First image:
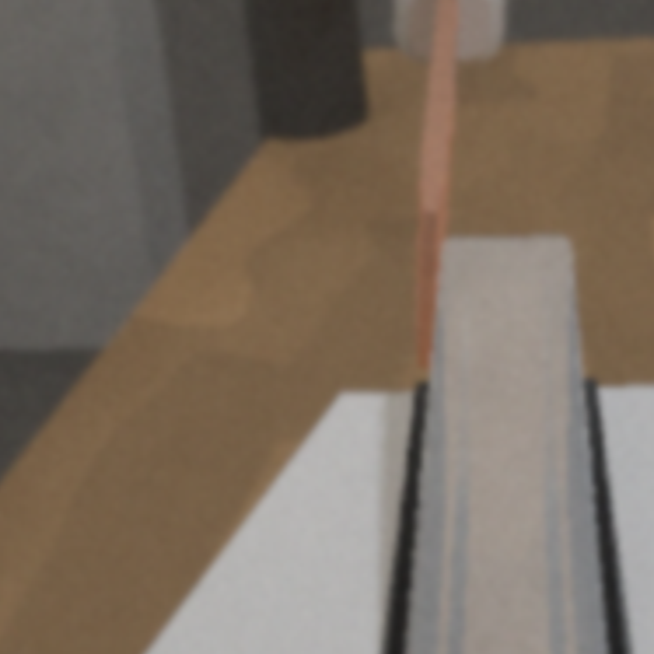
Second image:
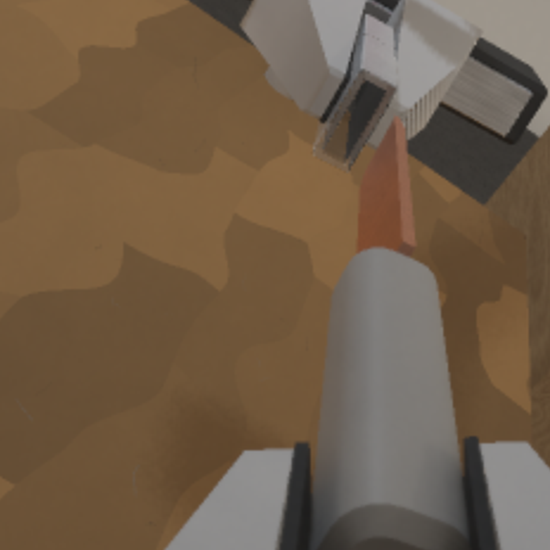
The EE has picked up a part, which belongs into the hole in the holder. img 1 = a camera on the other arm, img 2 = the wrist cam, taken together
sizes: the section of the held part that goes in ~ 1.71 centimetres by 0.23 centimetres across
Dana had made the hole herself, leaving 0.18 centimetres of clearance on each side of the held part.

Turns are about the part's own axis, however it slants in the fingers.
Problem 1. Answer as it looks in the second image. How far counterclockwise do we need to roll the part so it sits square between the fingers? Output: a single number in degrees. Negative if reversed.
27
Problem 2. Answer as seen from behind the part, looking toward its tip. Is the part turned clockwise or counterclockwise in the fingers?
Clockwise
